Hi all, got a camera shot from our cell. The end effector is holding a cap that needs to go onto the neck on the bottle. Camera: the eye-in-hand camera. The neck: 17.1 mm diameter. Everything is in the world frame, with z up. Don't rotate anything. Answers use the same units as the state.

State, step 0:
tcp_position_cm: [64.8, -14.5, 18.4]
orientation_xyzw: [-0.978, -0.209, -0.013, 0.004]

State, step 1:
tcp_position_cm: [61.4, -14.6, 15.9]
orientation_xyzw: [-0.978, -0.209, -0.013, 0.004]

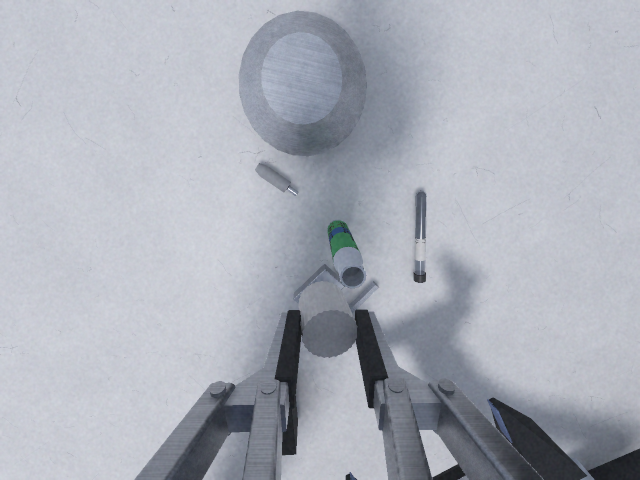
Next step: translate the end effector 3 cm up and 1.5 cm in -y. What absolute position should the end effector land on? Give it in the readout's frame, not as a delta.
[61.4, -16.1, 18.9]

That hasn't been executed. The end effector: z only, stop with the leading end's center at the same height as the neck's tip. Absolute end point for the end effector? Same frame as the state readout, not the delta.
[61.4, -14.6, 12.5]

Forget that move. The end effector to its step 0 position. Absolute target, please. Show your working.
Now at [61.4, -14.6, 15.9]
Move by [3.4, 0.1, 2.5]
x: 61.4 + 3.4 = 64.8
y: -14.6 + 0.1 = -14.5
z: 15.9 + 2.5 = 18.4
Final answer: [64.8, -14.5, 18.4]
